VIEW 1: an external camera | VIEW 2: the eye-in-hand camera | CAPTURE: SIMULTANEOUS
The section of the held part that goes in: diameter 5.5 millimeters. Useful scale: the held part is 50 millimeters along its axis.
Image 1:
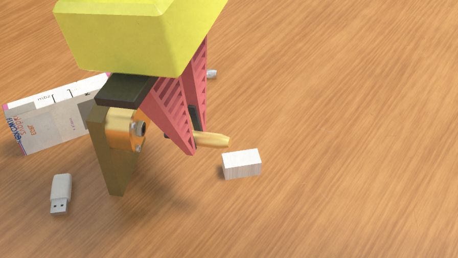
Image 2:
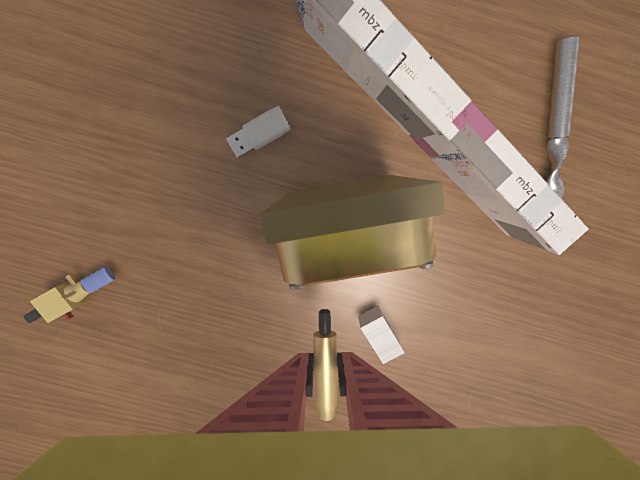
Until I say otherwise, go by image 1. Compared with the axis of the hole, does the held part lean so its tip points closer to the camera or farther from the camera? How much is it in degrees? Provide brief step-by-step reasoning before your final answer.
If it were straight, the held part would be seen about 76° from end-on
It's seen about 62° from end-on
Its tail end leans 76 - 62 = 14° closer to the camera, so its tip points farther from the camera
Answer: Farther, 14°
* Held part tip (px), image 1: [165, 134]
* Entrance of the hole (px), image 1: [143, 129]
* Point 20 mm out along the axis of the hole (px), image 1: [170, 132]
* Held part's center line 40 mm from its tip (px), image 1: [216, 141]
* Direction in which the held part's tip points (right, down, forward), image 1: [-0.93, -0.11, 0.34]
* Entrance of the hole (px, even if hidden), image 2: [321, 276]
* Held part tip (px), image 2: [324, 310]
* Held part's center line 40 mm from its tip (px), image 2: [326, 395]
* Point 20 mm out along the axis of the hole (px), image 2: [329, 317]
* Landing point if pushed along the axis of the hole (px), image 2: [318, 276]
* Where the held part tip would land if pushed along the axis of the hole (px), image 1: [143, 131]

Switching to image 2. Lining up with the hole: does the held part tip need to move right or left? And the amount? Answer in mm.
Right, 1.3 mm

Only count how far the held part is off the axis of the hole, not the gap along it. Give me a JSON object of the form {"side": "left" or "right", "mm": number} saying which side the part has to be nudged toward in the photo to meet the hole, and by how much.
{"side": "right", "mm": 1.3}

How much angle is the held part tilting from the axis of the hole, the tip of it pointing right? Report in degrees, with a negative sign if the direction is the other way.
+9
